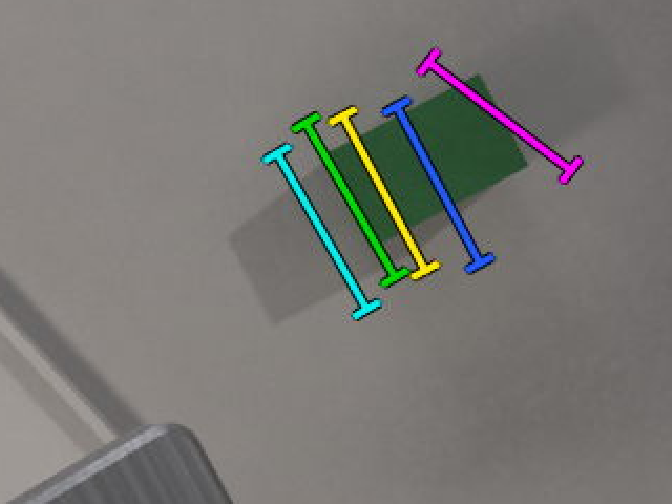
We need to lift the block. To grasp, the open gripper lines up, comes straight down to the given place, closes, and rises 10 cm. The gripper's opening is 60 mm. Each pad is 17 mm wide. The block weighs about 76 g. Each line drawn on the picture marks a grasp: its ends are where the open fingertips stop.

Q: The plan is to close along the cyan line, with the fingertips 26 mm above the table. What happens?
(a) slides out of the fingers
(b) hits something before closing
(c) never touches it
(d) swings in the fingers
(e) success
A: c
